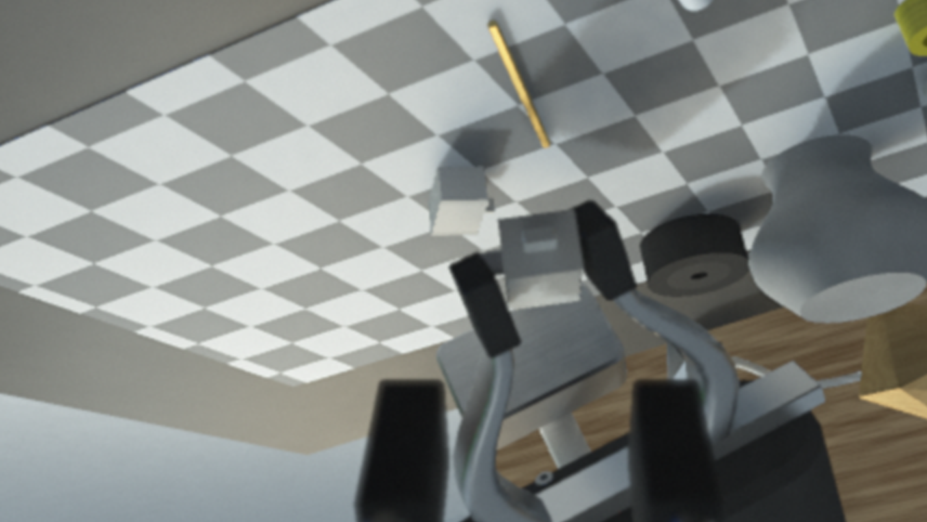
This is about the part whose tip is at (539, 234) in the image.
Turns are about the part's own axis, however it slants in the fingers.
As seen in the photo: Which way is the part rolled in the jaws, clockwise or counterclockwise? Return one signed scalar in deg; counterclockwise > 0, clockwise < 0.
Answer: -18
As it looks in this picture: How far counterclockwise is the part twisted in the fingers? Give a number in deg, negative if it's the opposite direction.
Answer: -18
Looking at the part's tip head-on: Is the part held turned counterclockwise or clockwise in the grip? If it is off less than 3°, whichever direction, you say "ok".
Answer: clockwise
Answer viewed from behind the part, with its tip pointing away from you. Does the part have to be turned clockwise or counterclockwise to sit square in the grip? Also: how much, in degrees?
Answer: clockwise, 18°
